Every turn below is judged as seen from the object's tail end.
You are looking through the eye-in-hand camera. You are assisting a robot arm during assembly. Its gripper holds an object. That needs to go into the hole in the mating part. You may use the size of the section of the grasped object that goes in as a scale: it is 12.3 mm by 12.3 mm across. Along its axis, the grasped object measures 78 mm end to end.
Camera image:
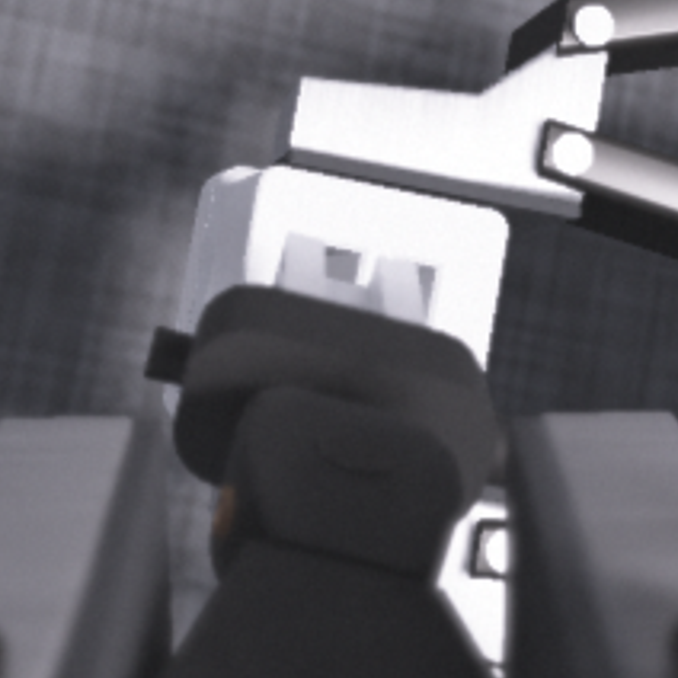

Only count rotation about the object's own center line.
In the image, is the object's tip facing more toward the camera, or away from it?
away

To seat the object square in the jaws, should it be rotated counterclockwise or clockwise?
counterclockwise
